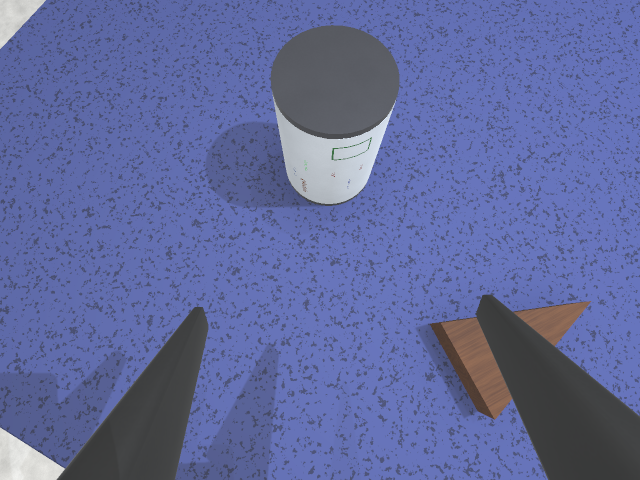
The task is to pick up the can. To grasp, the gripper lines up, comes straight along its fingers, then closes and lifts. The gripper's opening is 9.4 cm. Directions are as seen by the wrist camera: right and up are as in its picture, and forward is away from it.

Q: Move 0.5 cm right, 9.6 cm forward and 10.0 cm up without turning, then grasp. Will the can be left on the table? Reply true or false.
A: false

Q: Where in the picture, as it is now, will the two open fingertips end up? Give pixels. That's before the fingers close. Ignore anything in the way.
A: [265, 121] and [415, 116]

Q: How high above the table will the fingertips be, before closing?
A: 8.8 cm

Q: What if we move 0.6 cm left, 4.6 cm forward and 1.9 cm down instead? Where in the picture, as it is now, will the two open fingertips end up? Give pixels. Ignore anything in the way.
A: [224, 335] and [420, 326]

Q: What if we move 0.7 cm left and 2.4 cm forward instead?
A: [209, 303] and [436, 293]

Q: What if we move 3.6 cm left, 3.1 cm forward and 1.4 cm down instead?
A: [147, 333] and [364, 324]

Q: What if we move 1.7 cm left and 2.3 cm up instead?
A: [156, 247] and [430, 237]

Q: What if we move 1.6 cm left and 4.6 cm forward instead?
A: [205, 294] and [401, 286]

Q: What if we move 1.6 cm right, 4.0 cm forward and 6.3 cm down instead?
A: [269, 435] and [472, 425]

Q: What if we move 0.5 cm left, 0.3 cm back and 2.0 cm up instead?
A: [186, 257] and [466, 246]
